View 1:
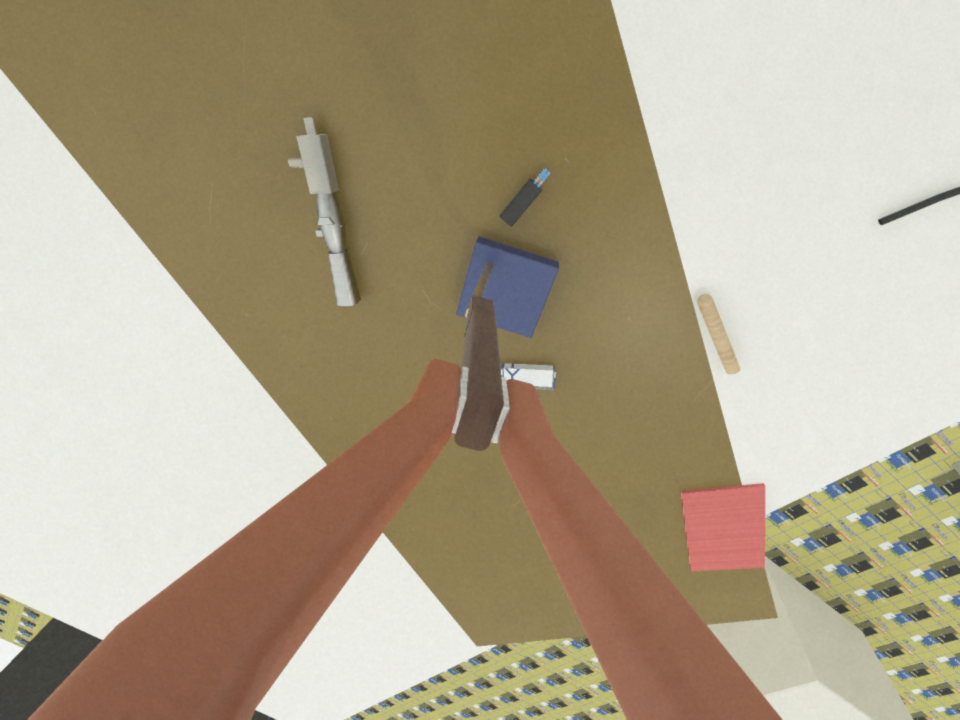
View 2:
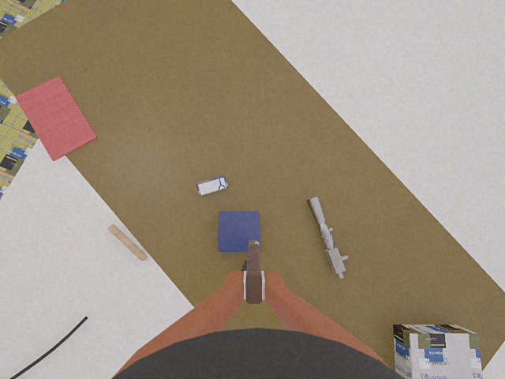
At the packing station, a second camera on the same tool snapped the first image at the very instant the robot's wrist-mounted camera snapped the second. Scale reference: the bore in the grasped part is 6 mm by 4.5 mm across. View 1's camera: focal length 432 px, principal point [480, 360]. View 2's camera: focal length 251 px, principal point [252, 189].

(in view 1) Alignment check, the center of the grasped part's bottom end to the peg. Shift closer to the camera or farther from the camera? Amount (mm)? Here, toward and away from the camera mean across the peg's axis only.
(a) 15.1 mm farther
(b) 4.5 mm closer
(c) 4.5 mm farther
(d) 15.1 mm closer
c

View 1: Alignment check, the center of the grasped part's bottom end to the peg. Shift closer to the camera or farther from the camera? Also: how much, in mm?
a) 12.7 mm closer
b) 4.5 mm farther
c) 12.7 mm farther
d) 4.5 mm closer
b

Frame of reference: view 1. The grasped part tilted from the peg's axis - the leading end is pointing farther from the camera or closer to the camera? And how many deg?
Farther, 9.6 deg

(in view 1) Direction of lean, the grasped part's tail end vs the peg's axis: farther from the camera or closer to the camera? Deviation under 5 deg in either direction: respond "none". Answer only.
Closer

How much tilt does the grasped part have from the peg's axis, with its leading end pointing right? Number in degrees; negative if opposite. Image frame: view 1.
-5.3

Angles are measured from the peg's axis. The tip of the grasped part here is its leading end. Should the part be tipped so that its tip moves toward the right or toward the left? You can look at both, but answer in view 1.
Its tip should move toward the right.

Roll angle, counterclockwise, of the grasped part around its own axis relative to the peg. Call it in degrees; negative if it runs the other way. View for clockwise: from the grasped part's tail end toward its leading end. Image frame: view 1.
-0.1

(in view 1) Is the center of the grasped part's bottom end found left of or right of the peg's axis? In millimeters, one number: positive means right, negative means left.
2.9
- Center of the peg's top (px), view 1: [470, 313]
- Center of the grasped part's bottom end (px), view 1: [479, 309]
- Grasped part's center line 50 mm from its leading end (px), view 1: [479, 360]
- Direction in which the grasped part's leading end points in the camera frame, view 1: [0.00, -0.40, 0.92]
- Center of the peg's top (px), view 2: [256, 244]
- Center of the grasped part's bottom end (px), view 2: [253, 249]
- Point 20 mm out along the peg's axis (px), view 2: [259, 245]
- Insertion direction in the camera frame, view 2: [-0.10, 0.16, 0.98]
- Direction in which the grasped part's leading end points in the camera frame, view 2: [0.00, 0.00, 1.00]
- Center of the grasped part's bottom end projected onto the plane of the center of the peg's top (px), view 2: [253, 249]
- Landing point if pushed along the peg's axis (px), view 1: [480, 307]
